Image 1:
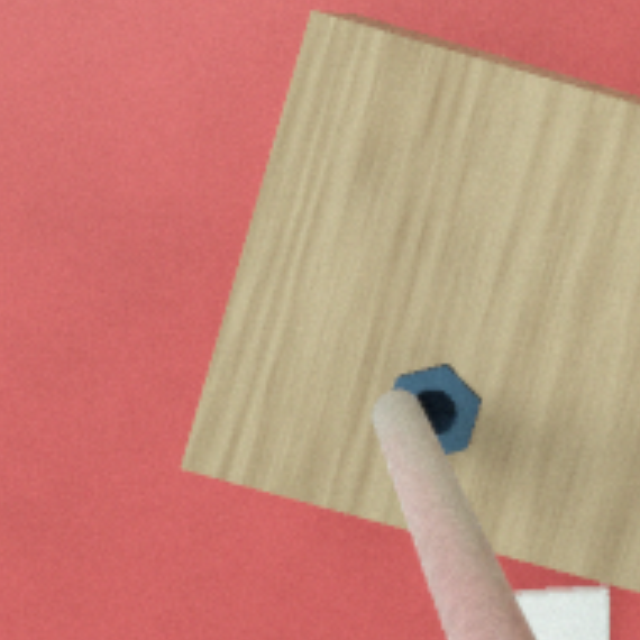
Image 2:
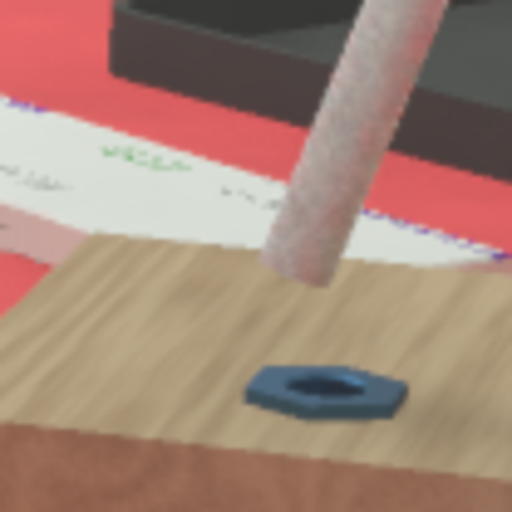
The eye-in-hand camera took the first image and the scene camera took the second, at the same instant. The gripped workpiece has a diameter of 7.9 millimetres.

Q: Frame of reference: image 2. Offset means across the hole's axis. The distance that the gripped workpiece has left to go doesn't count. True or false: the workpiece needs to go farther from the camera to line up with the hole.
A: False

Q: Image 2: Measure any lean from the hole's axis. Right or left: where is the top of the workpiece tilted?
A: right

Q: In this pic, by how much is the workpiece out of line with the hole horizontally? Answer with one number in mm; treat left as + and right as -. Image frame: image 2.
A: +3.8 mm

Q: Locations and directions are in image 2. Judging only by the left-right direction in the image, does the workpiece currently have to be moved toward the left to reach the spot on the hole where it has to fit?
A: No

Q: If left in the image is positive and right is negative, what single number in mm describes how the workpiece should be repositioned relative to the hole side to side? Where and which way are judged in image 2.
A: -3.8 mm
